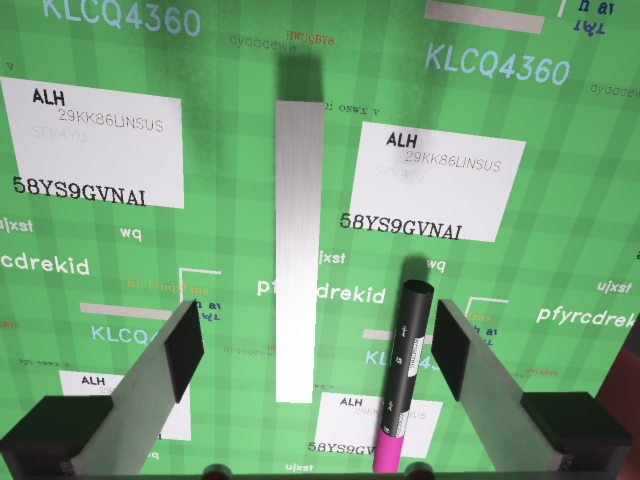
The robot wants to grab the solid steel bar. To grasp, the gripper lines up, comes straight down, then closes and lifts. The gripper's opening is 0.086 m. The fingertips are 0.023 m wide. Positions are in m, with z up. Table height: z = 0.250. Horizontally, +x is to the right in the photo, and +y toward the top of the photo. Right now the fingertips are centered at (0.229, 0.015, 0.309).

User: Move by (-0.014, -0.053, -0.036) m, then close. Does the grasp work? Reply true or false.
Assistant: false

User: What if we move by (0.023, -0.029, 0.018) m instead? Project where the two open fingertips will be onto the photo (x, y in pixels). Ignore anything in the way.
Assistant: (258, 429) and (507, 427)

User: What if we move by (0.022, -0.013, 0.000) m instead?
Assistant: (263, 356) and (488, 354)

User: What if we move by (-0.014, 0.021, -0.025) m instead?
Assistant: (180, 249) and (385, 248)
